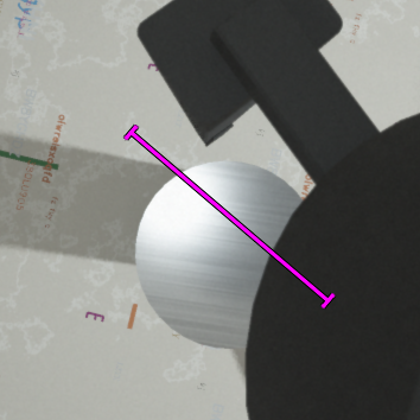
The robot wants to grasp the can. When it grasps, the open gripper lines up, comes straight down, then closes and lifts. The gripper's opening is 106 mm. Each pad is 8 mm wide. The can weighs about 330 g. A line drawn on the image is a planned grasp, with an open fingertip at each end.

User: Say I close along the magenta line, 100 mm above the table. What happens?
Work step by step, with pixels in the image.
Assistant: Open fingertips: (131, 132) and (328, 300)
Way in: clear.
The fingers overlap it by 22 mm from their tips.
Width at the pads: 63 mm
Once gripped, the pads press on it about 15° from head-on.
Weight: about 330 g
Center of mass: (208, 233), 12 mm horizontally from the middle of where it's gripped
The pads can hold that.
Answer: It's held firmly, and lifts cleanly.
